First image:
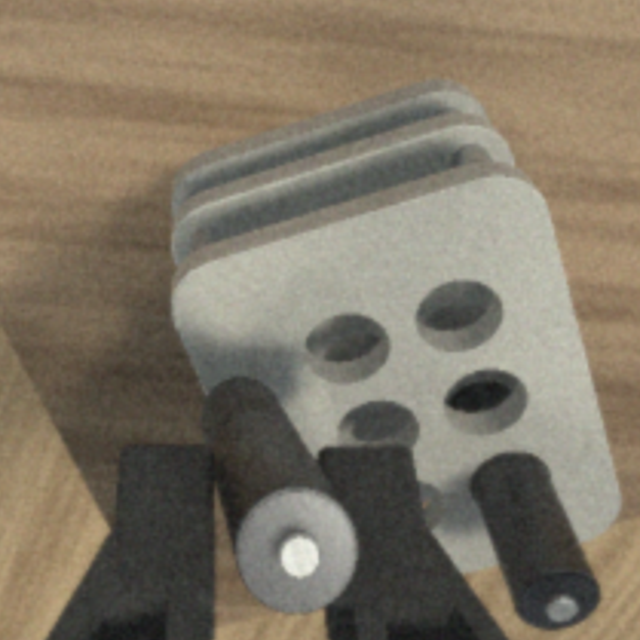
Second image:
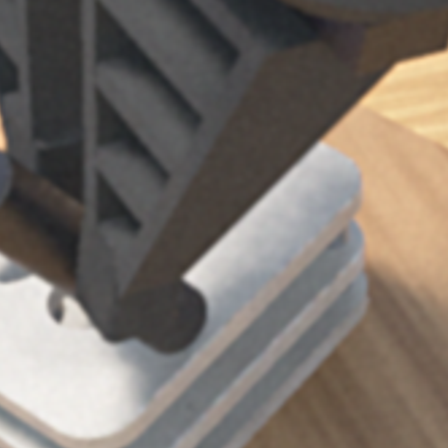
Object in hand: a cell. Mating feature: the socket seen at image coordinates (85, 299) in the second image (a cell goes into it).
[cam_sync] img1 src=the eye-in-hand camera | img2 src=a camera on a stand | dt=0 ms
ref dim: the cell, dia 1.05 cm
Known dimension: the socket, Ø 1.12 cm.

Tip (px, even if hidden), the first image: (240, 417)
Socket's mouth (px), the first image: (347, 349)
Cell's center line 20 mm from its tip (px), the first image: (260, 464)
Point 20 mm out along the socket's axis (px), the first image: (376, 467)
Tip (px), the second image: (177, 320)
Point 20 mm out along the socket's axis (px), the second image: (62, 205)
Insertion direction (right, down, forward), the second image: [0.01, 0.70, 0.72]
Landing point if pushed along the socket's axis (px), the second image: (180, 336)
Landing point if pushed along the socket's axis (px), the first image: (239, 397)
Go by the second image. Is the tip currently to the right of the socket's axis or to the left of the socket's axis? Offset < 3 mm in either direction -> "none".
Right
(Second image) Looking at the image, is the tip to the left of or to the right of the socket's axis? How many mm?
12 mm right
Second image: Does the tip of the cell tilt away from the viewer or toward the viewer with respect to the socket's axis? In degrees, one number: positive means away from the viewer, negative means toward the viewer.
7
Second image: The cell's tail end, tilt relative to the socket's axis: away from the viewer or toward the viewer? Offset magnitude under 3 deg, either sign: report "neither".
Toward
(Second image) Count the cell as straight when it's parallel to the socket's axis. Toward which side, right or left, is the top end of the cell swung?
left
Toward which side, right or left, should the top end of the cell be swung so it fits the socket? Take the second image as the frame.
right
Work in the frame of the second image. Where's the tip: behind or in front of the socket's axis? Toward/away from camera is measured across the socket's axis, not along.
In front
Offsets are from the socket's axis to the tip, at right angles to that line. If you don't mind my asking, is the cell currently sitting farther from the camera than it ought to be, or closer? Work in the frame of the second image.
closer
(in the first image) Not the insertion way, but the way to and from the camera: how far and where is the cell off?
5 mm too far from the camera
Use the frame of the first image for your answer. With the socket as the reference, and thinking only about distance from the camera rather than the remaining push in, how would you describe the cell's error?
Further from the camera than the target
